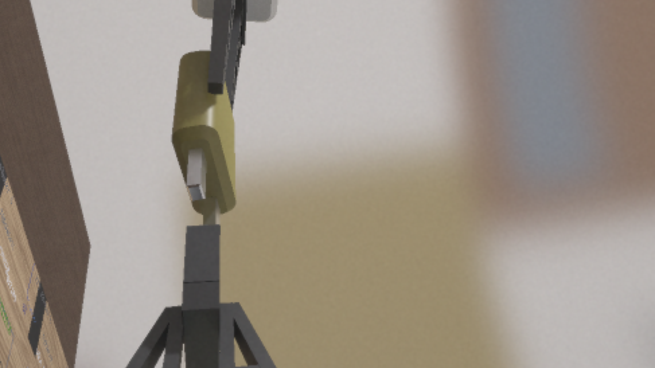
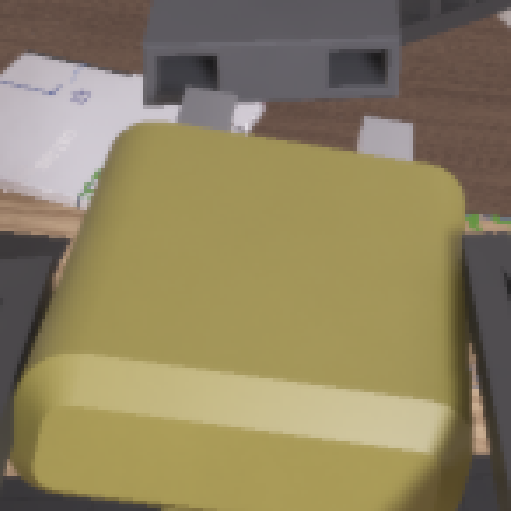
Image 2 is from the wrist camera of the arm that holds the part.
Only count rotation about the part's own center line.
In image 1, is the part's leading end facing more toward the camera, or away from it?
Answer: Toward
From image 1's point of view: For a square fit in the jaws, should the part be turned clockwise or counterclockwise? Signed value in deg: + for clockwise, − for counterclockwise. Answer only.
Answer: +11
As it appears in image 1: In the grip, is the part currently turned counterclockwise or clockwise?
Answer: Counterclockwise
